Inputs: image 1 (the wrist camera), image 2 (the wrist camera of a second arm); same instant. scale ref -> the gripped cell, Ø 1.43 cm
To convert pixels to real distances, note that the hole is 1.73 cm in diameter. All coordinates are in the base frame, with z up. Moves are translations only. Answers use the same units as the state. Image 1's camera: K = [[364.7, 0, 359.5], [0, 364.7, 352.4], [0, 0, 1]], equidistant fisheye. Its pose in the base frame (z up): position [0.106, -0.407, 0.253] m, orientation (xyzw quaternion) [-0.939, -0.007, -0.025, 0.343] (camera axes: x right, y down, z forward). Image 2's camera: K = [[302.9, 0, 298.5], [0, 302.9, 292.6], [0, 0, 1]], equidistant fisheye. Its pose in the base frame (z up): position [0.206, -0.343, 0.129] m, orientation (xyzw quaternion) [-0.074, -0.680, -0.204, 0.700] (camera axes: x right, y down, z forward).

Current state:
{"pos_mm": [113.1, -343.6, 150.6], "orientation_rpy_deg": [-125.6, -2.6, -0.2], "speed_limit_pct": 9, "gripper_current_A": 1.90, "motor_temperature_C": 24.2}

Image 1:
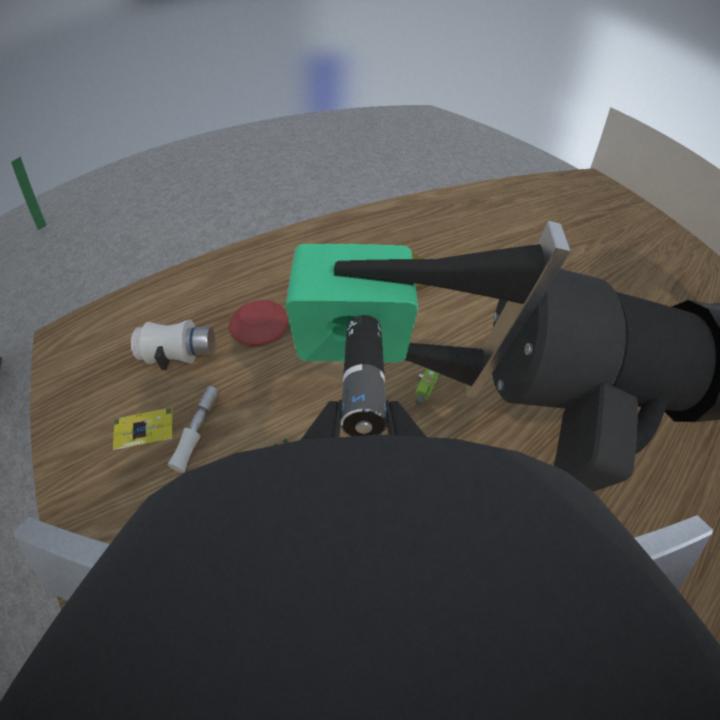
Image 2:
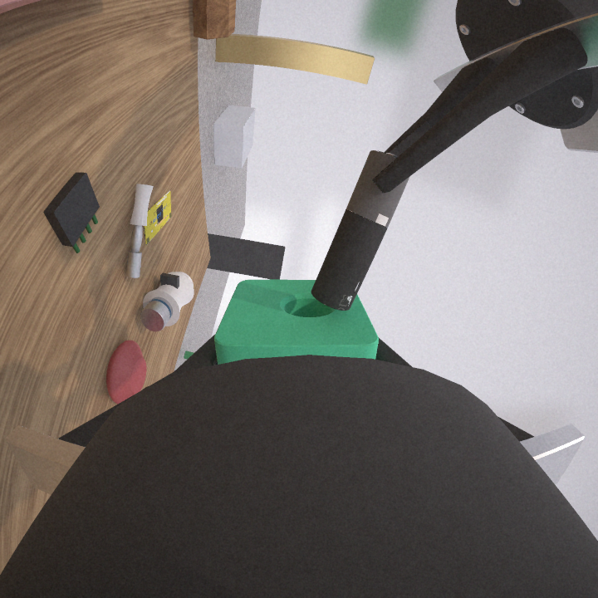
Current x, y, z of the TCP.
[113.1, -343.6, 150.6]
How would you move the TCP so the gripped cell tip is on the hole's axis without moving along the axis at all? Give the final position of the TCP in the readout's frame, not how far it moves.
[107.3, -342.4, 143.6]
